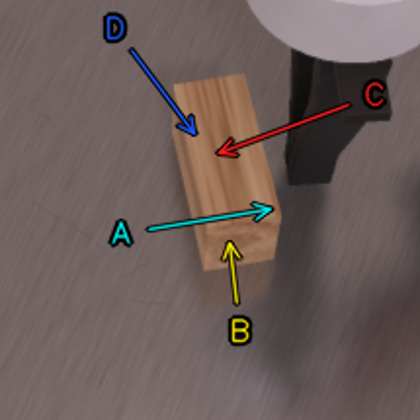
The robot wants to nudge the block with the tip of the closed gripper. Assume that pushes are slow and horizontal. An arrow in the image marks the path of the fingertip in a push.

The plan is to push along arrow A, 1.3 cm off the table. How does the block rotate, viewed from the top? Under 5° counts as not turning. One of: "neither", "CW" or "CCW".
CCW
